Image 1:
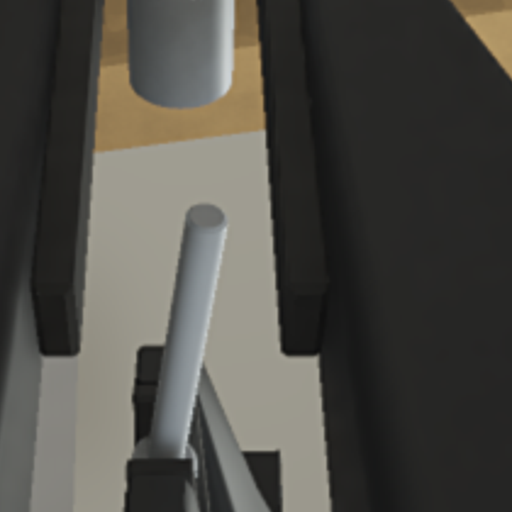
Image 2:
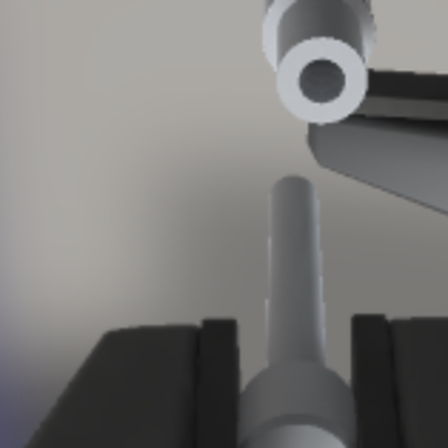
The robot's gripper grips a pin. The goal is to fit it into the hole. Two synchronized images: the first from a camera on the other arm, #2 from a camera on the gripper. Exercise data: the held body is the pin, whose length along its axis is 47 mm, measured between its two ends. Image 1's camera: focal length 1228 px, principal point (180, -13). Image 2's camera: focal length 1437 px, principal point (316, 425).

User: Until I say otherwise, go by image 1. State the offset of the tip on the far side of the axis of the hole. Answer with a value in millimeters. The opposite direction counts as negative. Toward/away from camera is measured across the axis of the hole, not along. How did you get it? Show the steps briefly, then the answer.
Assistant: Image 1: tip at (207, 215), hole at (180, 76)
Image 2: tip at (293, 196), hole at (321, 81)
Let g be the gap along the axis, d the offset away from image 1's camera, and s the offset to the right in image 1
s ≈ 2.6 mm
In image 1 it looks 13.6 mm out along the axis: 0.79 g - 0.61 d + 0.01 s = 13.6
In image 2 it looks -3.2 mm across the axis (right is positive): -1.0 d - 0.07 s = -3.2
Solving: g = 19.5 mm, d = 3.0 mm
Answer: 3.0

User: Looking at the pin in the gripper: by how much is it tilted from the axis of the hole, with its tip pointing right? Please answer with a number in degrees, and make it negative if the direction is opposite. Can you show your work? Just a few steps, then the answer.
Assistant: Tip at (207, 215)
30 mm back along its center line: (173, 411)
If it were straight, that would be at (203, 413)
The difference has a component of 30.8 px left
At about 9.0 px/mm, that's 30.8 / 9.0 = 3.4 mm
Its rear end leans asin(3.4 / 30) = 7° that way, so its tip points right
Answer: 7

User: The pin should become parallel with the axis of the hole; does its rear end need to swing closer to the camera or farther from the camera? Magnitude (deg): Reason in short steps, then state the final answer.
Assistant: Tip at (207, 215)
30 mm back along its center line: (173, 411)
If it were straight, that would be at (203, 413)
The difference has a component of 1.2 px farther from the camera
At about 7.55 px/mm, that's 1.2 / 7.55 = 0.2 mm
Its rear end leans asin(0.2 / 30) = 0° that way
Answer: 0 degrees

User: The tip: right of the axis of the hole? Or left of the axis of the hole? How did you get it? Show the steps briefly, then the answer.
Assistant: Tip at (207, 215), hole at (180, 76)
Gap along the axis ≈ 19.4 mm
Pushed straight in, it lands at (209, 55)
Its miss has a component of 29.2 px right
Scale that way ≈ 11.37 px/mm
Offset = 29.2 / 11.37 = 2.6 mm
Answer: Right

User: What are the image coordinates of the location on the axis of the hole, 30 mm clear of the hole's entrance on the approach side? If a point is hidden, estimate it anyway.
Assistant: (180, 314)

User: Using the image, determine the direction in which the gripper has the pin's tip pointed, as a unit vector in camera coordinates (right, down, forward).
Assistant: [0.11, -0.83, -0.55]

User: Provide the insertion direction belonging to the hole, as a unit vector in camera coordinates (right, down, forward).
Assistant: [0.00, -0.84, -0.55]

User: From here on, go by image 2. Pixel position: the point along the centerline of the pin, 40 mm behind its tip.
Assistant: (297, 418)

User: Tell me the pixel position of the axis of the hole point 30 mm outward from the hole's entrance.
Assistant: (331, 228)

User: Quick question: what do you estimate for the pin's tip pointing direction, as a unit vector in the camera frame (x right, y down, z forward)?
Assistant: [-0.02, -0.50, 0.87]

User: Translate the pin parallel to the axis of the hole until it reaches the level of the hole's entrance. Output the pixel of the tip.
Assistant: (291, 105)
